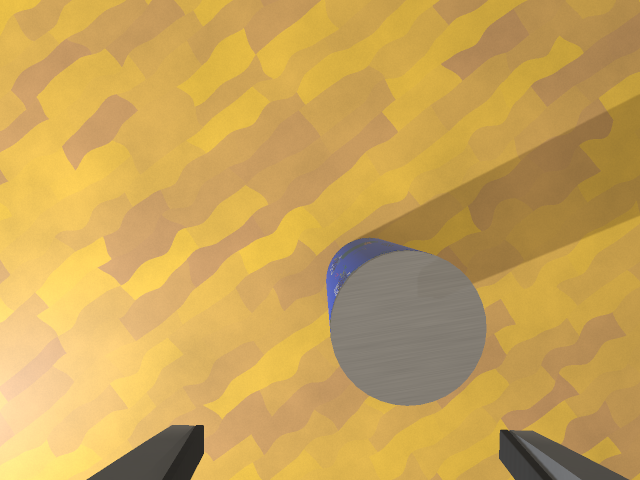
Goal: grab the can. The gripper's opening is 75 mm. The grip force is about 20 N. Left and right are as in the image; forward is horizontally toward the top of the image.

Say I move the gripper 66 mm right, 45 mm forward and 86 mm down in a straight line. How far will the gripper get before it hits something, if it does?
About 60 mm
